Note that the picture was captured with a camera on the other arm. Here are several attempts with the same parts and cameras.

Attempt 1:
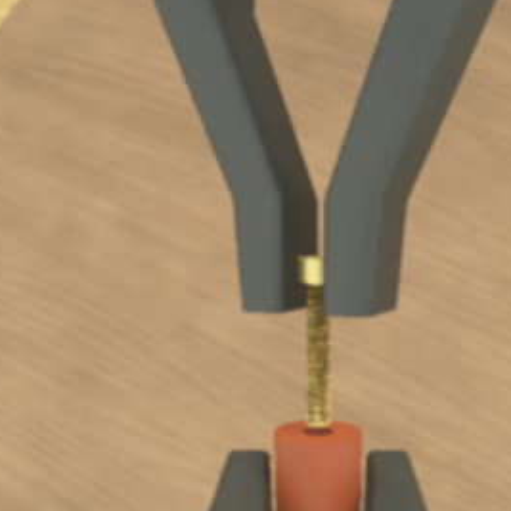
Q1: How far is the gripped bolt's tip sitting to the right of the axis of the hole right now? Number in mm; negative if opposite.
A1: 0.0
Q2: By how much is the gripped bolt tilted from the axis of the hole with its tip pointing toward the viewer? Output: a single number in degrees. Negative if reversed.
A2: 0
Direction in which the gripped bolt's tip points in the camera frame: [0.00, 0.97, 0.25]

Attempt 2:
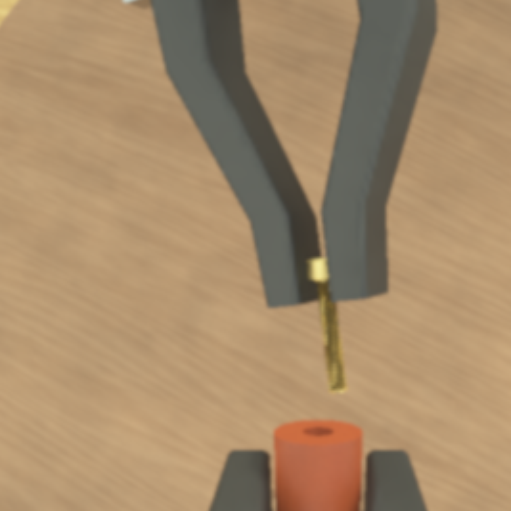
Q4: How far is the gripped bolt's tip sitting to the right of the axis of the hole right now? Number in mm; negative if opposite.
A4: +4.4
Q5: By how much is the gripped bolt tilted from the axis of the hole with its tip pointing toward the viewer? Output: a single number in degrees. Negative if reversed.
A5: +2
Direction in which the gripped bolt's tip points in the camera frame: [0.12, 0.97, 0.21]

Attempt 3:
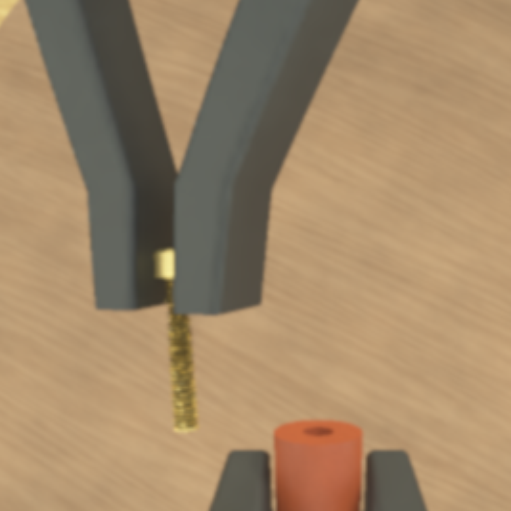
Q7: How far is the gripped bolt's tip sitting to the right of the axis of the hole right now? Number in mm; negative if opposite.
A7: -25.4
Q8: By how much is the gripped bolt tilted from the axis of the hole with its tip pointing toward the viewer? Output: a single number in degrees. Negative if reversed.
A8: +3
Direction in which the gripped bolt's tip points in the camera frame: [0.04, 0.98, 0.19]
